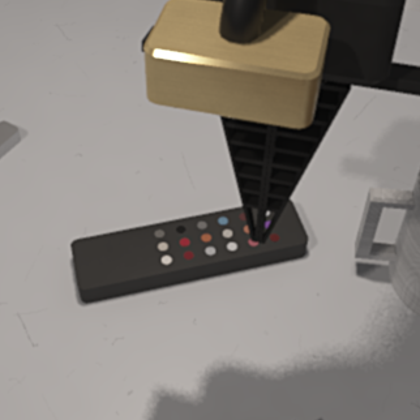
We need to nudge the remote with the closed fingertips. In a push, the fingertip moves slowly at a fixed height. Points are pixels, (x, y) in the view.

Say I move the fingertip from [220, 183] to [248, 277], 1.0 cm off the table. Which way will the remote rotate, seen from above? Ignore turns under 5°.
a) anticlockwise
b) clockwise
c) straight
b
